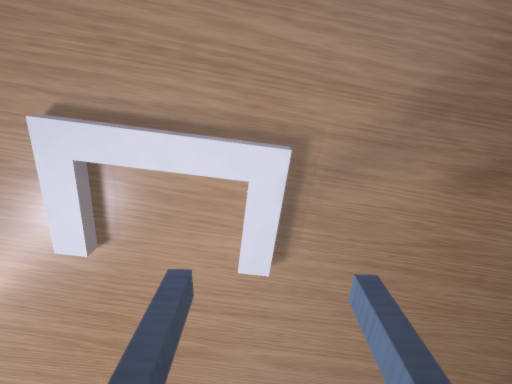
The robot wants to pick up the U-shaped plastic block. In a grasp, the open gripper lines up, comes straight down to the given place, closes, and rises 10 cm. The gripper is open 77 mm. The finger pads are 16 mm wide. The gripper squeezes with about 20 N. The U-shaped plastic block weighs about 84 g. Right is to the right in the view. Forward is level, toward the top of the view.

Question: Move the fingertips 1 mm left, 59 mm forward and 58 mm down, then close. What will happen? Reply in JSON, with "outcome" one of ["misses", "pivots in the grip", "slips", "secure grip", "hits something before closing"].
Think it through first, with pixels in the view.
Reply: Open fingertips: (205, 140) and (328, 144)
Their height above the table: 10 mm
Way in: a finger hits the U-shaped plastic block at (204, 152).
Answer: {"outcome": "hits something before closing"}

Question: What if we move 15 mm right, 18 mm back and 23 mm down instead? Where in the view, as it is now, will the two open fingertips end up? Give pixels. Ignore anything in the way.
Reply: (229, 279) and (356, 282)

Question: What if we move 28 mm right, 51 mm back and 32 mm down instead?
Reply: (252, 307) and (363, 310)

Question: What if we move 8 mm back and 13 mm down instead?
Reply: (200, 277) and (339, 281)

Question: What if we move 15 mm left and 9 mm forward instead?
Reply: (160, 266) and (322, 271)

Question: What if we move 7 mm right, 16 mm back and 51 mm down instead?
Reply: (223, 248) and (331, 251)

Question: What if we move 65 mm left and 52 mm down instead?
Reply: (118, 227) and (228, 231)

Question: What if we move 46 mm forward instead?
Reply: (182, 193) and (366, 199)
